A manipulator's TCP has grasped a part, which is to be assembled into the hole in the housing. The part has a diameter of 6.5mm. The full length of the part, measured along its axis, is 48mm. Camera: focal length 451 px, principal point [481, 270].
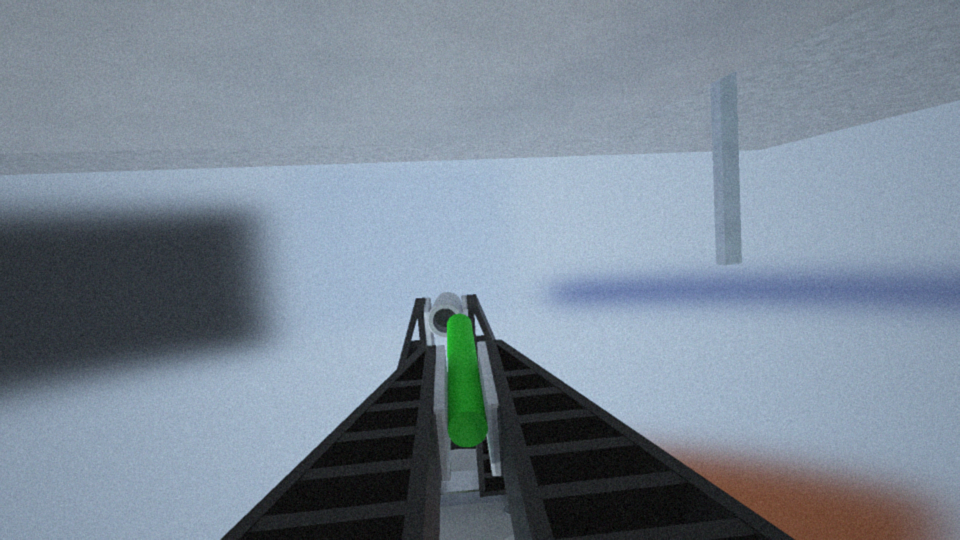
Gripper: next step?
Tilt the part's tail end 12° toward the top of the picture, pivoting on its leading end. Shift the part 4.0 mm to the left. Then push it straight in.
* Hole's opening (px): [445, 320]
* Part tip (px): [459, 325]
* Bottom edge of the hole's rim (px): [445, 332]
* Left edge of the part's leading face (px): [447, 325]
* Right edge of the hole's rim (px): [457, 320]
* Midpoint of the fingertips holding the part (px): [463, 370]
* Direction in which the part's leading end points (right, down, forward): [-0.08, -0.23, 0.97]
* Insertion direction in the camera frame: [-0.05, -0.03, 1.00]
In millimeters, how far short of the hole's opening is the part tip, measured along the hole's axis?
Unclear from nearly end-on: about 2 to 16 mm. A side view would help.
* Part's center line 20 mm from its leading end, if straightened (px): [459, 339]
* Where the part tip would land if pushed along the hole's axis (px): [459, 320]
